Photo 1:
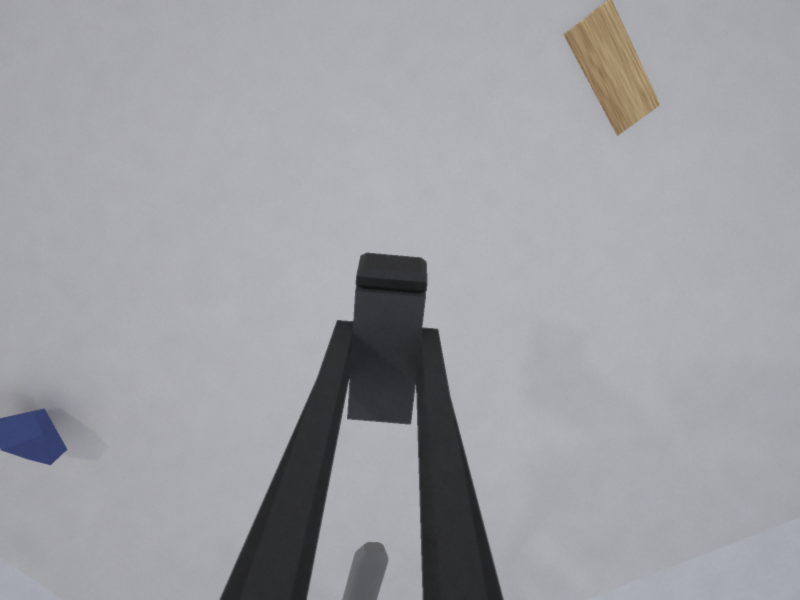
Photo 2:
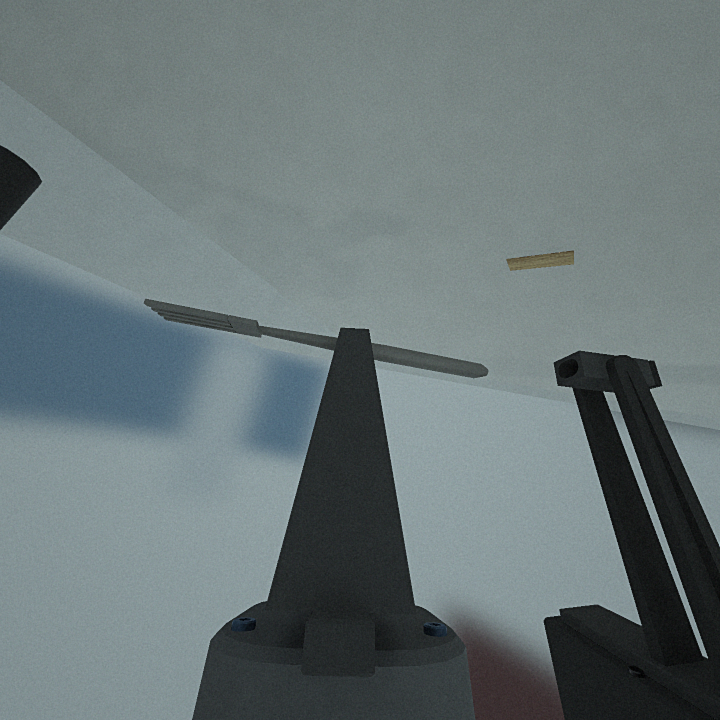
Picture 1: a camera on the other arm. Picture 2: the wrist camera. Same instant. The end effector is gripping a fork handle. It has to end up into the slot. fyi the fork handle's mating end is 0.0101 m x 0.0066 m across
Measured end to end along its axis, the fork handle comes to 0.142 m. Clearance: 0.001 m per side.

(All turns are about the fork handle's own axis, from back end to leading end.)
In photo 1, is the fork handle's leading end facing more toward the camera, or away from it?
toward

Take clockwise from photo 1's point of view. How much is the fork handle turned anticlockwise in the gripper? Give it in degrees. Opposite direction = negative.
+22

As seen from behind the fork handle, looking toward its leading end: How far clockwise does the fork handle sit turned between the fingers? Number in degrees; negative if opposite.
+22

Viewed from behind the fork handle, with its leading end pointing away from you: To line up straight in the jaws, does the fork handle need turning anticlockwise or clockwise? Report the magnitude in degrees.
anticlockwise, 22 deg
